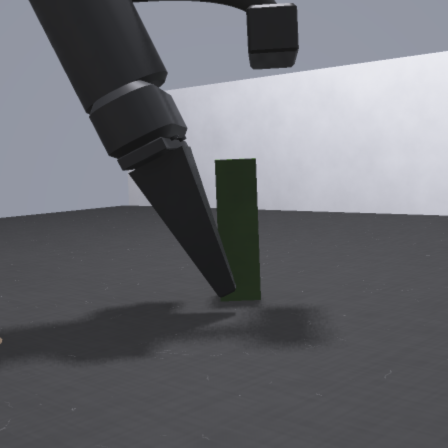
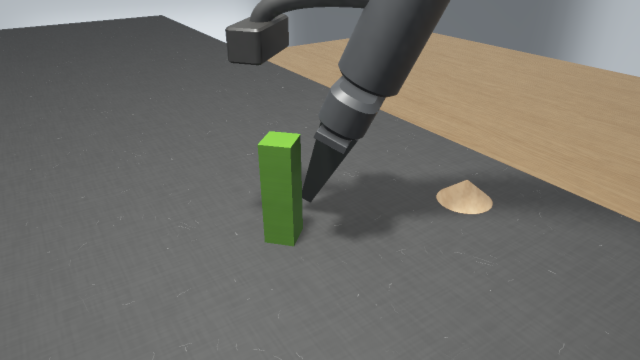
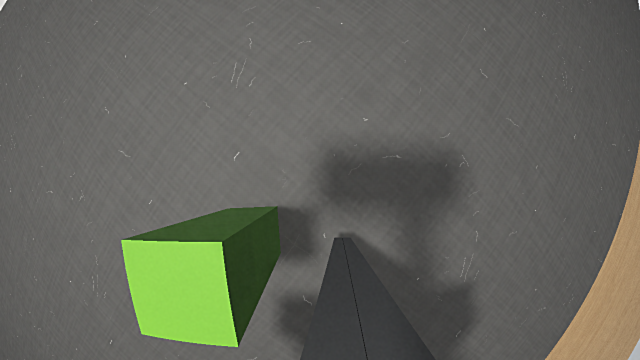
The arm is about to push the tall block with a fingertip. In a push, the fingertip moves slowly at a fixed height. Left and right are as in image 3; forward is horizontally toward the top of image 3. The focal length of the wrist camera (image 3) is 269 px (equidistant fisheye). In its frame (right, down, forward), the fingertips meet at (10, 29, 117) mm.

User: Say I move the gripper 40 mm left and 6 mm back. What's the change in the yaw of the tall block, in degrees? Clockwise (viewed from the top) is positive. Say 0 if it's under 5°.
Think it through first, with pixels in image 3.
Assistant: The push goes from (341, 244) to (252, 257).
In image 3, it goes mostly left.
The center of mass is at (229, 250). Projected to the push's height, it's at (249, 234).
The push's line passes below the center of mass.
Pushing left, below the center of mass, turns it clockwise.
Answer: 52

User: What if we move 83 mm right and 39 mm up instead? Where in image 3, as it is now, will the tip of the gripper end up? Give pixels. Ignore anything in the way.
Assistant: (547, 249)
